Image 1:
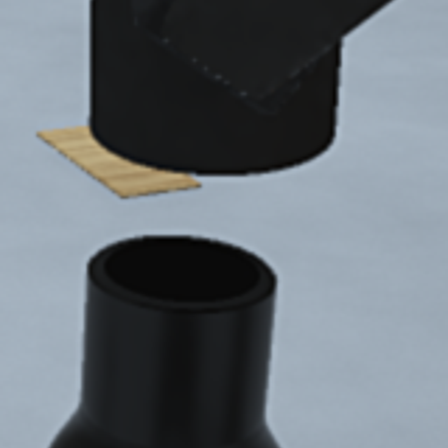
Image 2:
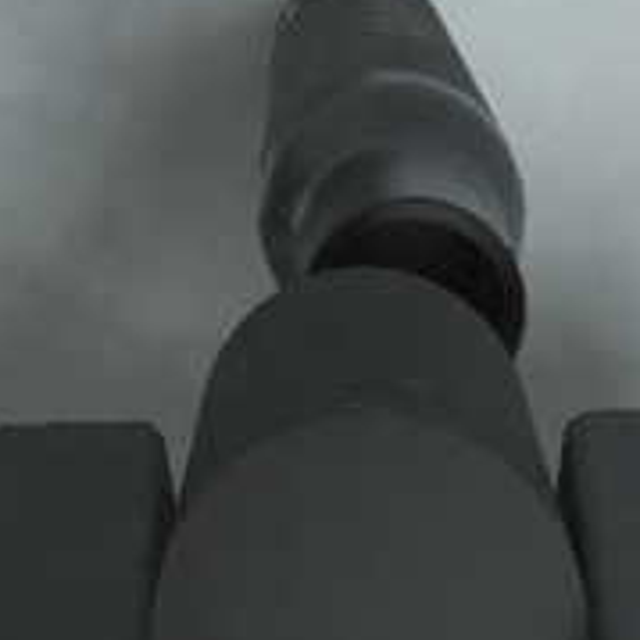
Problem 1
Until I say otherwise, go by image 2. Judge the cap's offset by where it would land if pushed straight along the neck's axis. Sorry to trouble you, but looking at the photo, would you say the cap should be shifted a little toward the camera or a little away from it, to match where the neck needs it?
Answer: toward
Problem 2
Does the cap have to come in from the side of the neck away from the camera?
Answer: Yes
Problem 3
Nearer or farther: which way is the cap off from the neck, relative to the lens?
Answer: Farther
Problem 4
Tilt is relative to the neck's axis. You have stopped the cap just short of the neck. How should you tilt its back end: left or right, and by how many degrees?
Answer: Right, 2°
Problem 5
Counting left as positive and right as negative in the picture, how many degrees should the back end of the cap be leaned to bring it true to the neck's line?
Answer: -2°
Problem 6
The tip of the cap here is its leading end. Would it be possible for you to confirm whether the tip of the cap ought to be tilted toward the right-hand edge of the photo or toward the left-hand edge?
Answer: It ought to be tilted toward the left-hand edge.
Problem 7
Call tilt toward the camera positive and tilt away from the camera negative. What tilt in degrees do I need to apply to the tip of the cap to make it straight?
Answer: +2°
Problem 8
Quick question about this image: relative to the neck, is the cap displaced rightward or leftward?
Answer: It's displaced leftward.
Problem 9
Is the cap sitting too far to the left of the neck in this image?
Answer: Yes
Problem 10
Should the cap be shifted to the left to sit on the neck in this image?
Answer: No
